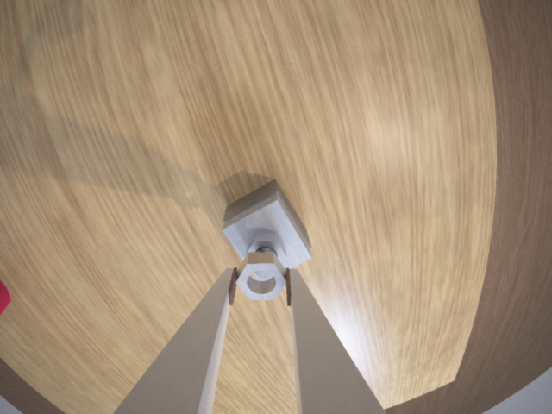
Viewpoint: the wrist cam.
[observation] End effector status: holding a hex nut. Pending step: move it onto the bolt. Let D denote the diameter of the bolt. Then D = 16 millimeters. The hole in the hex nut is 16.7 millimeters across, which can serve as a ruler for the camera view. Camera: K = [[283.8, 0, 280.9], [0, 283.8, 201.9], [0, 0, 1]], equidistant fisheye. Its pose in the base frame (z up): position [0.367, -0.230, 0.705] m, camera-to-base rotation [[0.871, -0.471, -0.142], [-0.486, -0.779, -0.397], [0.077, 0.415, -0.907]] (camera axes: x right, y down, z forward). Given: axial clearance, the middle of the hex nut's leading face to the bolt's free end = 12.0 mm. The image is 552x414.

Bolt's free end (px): (264, 268)
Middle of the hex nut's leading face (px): (261, 270)
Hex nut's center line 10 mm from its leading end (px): (261, 279)
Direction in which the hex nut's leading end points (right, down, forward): [-0.05, -0.32, 0.95]
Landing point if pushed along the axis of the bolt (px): (262, 260)
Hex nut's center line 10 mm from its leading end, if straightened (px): (260, 279)
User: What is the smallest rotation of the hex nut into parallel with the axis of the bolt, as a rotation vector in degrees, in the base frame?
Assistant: [-1, -2, 0]
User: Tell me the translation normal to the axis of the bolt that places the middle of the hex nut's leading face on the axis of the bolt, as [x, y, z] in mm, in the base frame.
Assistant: [-1.7, -6.2, 0.7]
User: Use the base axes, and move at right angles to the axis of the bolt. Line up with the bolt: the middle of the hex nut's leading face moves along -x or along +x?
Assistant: -x
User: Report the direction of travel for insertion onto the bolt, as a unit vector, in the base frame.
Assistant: [0.00, -0.12, -0.99]
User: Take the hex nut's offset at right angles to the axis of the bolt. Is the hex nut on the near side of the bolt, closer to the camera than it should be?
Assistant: Yes
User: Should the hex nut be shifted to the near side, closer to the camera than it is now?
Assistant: No
